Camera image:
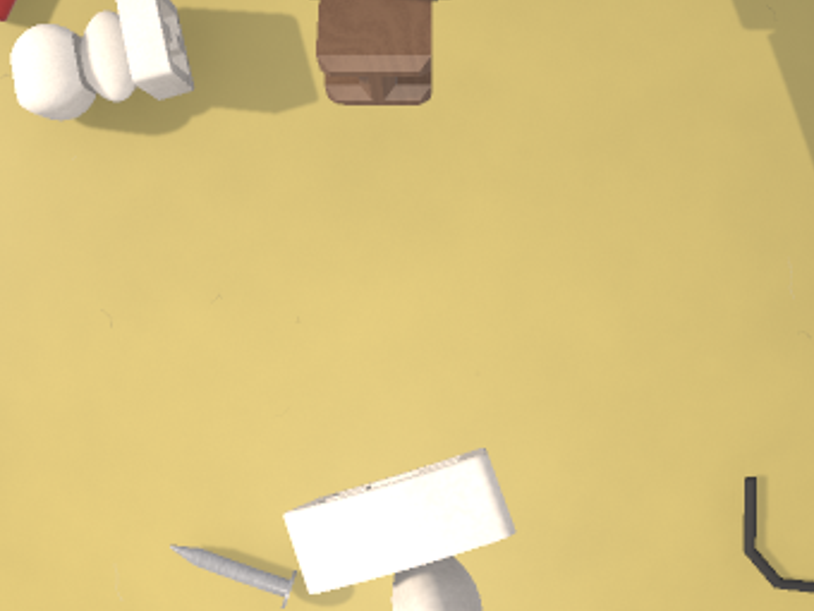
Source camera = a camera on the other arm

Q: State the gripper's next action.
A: Tilt the held cover's rear end 18° left and 2° to the far side, pivoting on its leading end. Twist it 3° clockwise, as seen from its rear end. Shift the held cover 3 mm left and 7 mm to the far side. Then guide it straight on.
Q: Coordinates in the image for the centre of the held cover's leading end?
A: (392, 479)
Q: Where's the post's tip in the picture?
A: (376, 88)
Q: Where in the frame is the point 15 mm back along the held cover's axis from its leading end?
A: (426, 576)
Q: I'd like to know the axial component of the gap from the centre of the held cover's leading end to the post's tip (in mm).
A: 62 mm
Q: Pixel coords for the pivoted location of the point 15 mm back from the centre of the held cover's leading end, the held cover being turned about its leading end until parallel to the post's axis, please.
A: (392, 580)
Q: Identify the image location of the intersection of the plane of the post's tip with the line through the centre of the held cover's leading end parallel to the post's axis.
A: (397, 73)
